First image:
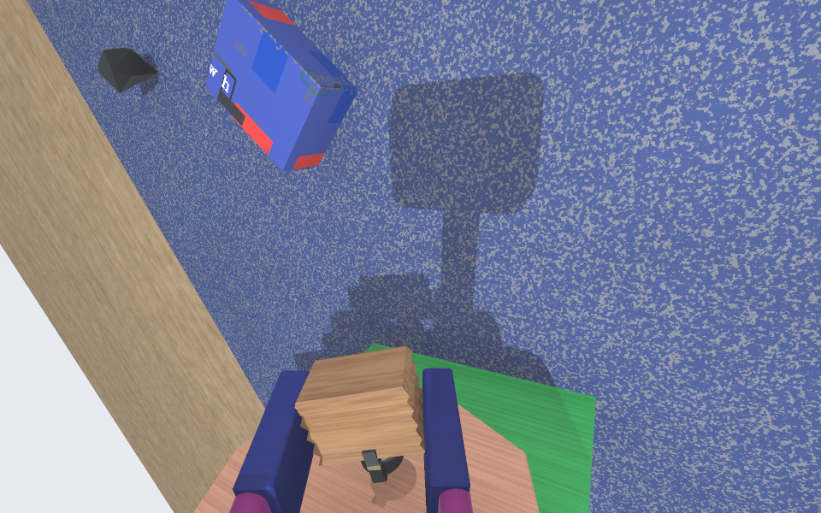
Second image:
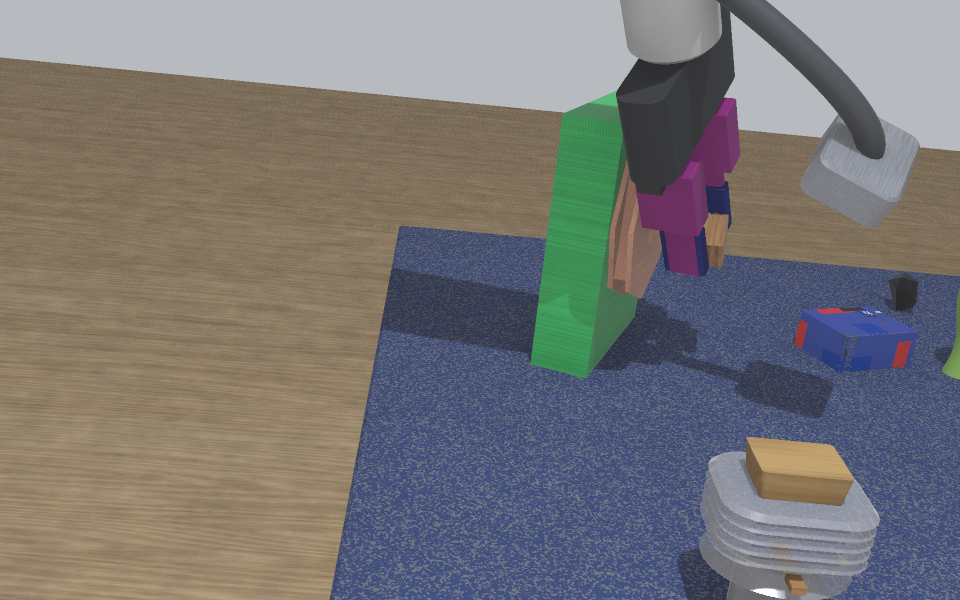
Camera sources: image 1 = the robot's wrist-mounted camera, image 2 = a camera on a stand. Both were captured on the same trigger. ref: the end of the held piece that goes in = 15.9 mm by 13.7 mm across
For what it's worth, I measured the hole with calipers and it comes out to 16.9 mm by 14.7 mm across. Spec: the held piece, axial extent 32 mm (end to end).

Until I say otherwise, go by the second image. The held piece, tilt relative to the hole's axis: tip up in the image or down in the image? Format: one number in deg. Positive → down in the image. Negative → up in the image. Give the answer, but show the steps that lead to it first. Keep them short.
Tip at (669, 236)
30 mm back along its center line: (721, 240)
If it were straight, that would be at (720, 246)
The difference has a component of 5.7 px up in the image
At about 1.72 px/mm, that's 5.7 / 1.72 = 3.3 mm
Its back end leans asin(3.3 / 30) = 6° that way, so its tip points down in the image
=> +6

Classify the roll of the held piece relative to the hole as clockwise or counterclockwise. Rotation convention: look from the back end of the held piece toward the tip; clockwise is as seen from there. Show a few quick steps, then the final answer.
Across its tip, its midline runs from (669, 244) to (669, 227)
Matched to the hole, that would run from (668, 247) to (670, 224)
So it's rolled about 26° counterclockwise
=> Counterclockwise

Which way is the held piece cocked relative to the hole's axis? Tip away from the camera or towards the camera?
Towards
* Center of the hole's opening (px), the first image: (393, 477)
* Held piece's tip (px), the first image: (384, 456)
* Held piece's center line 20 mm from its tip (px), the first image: (366, 407)
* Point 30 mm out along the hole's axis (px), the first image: (381, 402)
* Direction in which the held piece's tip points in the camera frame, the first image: [0.22, 0.90, 0.36]
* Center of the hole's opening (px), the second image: (650, 235)
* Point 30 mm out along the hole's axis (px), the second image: (700, 246)
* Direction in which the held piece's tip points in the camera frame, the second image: [-0.96, -0.11, 0.27]
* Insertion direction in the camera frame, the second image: [-0.92, -0.22, 0.32]
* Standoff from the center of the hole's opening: 11.0 mm
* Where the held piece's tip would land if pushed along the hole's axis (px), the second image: (651, 232)
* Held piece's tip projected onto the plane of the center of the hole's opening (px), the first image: (389, 482)

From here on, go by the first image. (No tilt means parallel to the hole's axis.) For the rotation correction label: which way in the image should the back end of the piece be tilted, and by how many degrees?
Right, 7°

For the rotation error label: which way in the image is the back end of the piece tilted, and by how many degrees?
Left, 7°
